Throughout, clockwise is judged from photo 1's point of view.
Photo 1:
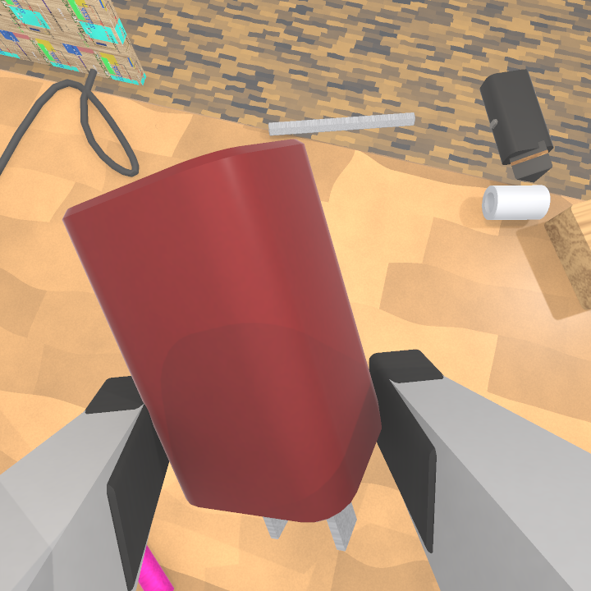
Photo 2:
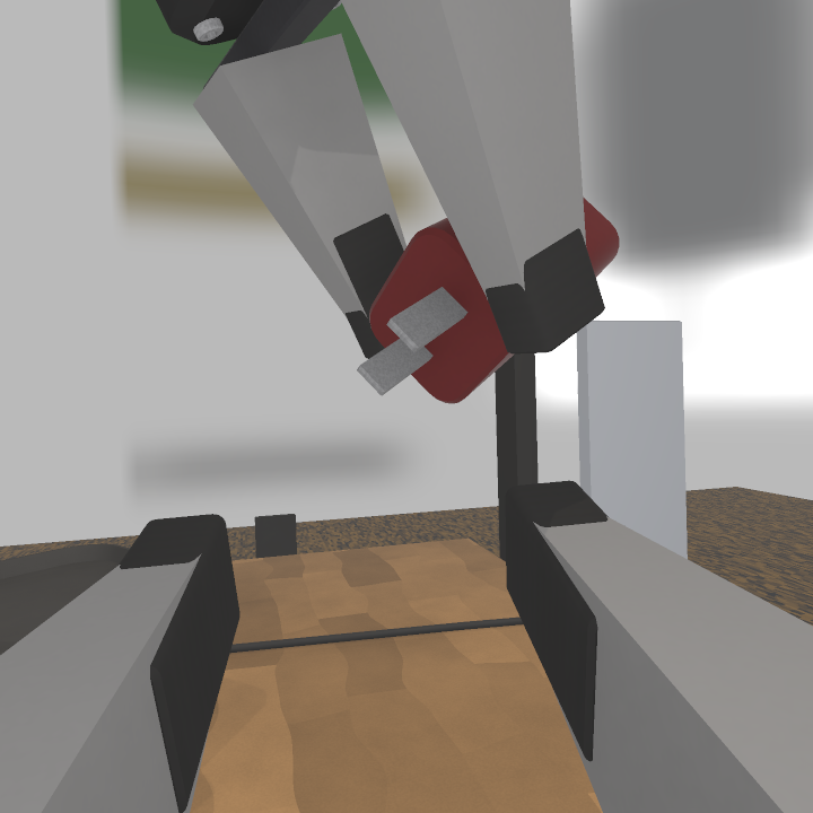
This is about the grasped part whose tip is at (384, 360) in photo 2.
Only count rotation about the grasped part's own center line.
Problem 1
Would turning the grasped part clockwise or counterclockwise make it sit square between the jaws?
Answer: counterclockwise
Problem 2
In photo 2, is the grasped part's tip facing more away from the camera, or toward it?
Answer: toward
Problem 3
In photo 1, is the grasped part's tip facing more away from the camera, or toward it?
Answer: away
